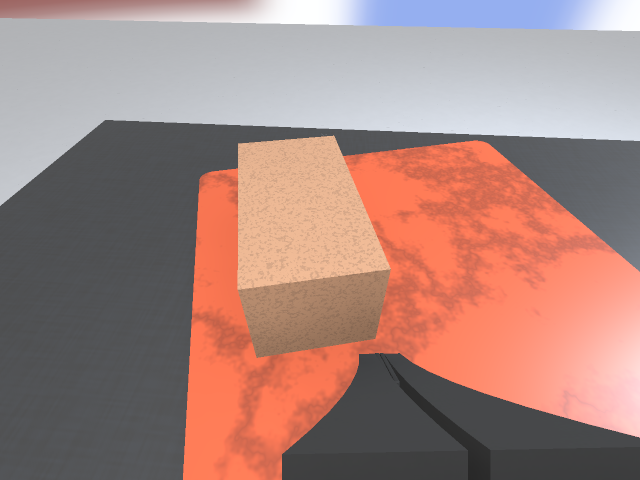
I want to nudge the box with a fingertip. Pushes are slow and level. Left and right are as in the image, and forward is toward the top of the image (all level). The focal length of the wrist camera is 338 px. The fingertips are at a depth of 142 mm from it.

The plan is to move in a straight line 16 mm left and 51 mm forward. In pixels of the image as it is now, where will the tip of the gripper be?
[336, 269]

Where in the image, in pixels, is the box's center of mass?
[300, 232]

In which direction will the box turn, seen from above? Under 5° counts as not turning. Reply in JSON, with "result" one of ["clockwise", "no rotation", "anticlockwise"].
{"result": "anticlockwise"}
